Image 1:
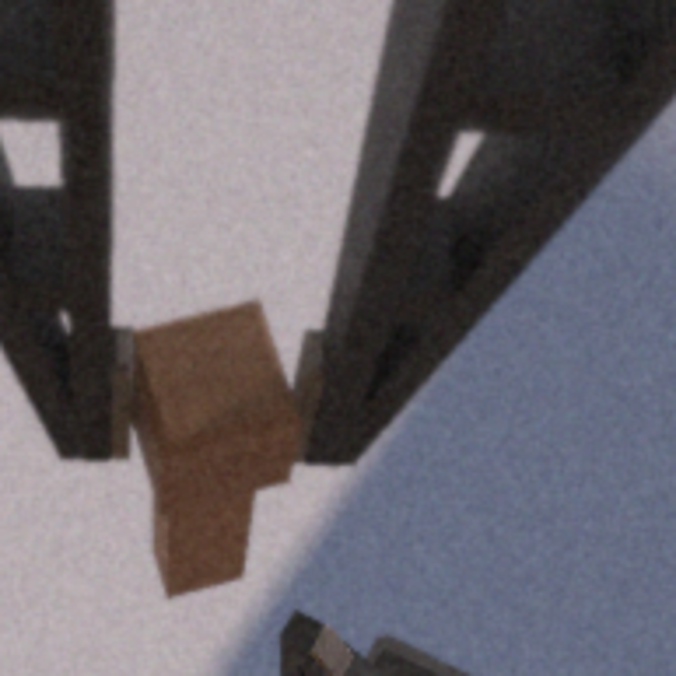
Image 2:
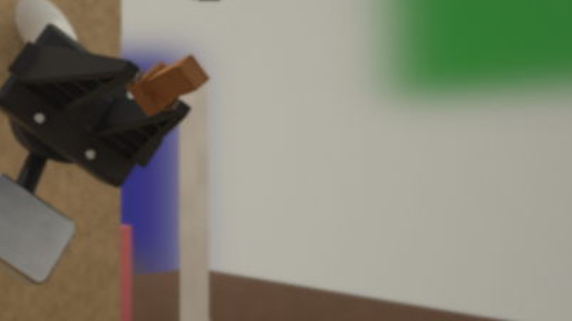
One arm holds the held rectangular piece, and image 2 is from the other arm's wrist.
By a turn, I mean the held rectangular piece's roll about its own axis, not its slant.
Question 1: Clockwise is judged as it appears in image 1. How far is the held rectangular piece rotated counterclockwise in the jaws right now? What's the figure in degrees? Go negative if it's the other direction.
16

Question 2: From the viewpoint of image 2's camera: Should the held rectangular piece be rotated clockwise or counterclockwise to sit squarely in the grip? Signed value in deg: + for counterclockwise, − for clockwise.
16

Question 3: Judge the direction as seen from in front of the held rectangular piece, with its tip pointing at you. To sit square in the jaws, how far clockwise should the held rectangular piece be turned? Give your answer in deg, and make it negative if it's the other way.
-16

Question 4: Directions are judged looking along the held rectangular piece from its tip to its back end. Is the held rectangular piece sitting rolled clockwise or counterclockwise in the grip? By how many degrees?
16 degrees clockwise
